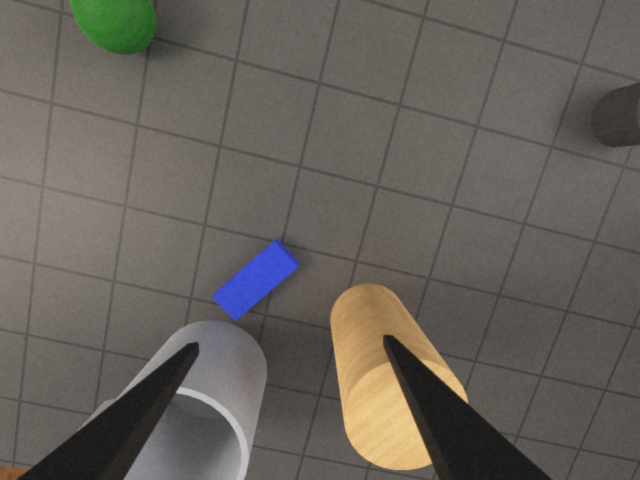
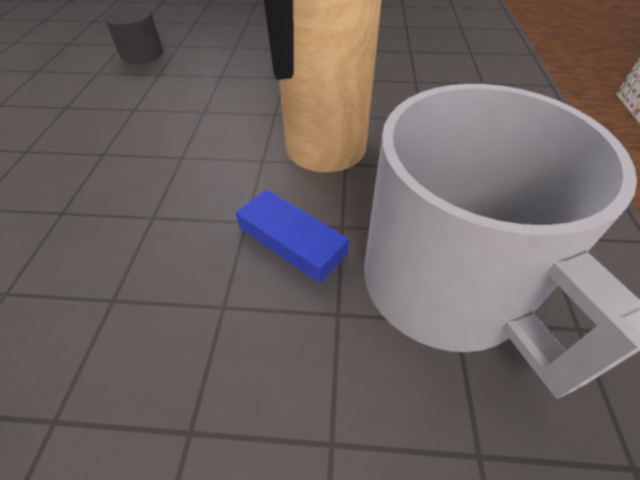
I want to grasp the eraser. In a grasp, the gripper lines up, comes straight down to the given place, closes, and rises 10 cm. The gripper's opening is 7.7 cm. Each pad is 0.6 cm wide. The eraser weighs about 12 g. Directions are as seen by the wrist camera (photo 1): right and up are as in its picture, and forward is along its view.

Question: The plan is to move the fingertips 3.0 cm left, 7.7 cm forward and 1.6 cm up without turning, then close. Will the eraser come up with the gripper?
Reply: No.

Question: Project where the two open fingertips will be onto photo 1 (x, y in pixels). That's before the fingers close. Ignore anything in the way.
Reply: (194, 285) and (314, 280)

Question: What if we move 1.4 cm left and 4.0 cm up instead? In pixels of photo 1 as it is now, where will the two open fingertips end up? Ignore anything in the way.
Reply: (166, 251) and (350, 245)

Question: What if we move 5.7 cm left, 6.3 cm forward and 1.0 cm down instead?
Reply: (141, 330) and (269, 325)

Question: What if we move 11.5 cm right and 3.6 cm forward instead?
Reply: (444, 325) and (588, 319)

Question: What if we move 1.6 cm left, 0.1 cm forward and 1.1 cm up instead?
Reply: (162, 320) and (345, 313)

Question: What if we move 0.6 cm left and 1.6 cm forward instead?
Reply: (199, 336) and (364, 330)

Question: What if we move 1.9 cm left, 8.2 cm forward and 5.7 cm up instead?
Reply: (214, 221) and (330, 218)

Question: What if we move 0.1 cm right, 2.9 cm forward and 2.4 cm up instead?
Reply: (222, 280) and (375, 274)

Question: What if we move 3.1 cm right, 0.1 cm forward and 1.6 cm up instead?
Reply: (274, 309) and (456, 302)
